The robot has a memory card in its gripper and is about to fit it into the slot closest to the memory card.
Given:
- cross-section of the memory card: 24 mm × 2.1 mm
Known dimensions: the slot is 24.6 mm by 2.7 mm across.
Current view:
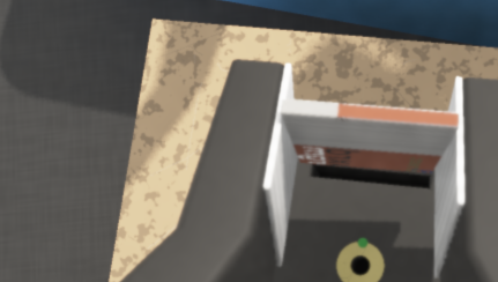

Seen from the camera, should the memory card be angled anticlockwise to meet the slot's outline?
No

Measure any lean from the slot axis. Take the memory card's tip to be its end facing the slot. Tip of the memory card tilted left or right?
Left

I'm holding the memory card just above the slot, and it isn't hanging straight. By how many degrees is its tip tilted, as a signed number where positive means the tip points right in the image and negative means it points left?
-4°
